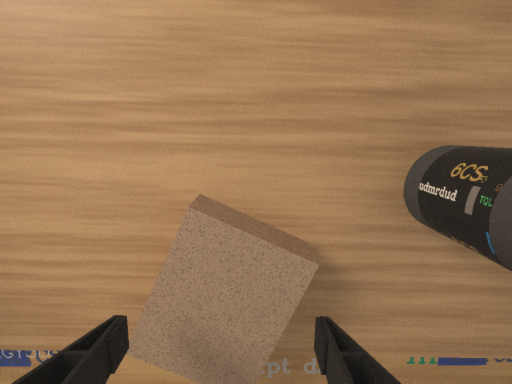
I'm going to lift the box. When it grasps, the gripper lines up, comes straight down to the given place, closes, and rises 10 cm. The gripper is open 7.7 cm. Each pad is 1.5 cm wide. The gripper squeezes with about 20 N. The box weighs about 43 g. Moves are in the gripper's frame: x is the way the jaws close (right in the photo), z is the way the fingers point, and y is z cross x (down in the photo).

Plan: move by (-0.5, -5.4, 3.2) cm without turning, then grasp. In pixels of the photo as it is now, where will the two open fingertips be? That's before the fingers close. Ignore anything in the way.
(137, 187) and (297, 189)

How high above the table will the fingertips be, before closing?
2.0 cm

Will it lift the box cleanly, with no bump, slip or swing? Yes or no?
No
